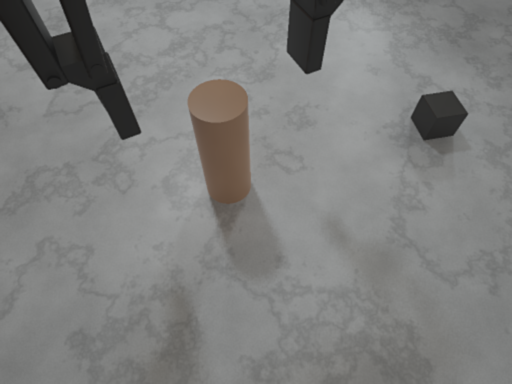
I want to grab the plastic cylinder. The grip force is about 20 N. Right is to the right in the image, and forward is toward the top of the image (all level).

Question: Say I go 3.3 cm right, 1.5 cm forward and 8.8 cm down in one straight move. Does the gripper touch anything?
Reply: Yes
